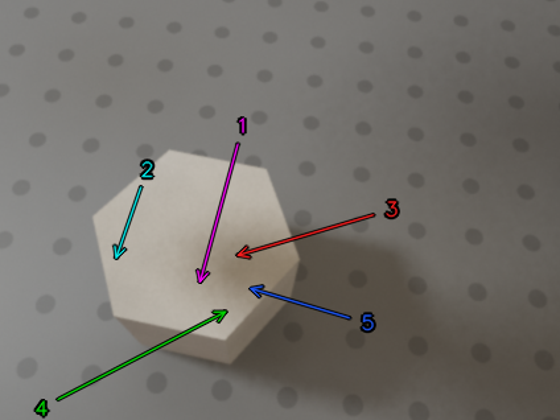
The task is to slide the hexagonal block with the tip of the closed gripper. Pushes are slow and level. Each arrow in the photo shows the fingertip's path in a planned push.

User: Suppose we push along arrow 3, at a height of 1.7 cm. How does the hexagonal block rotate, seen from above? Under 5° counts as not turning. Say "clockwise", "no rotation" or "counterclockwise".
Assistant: no rotation
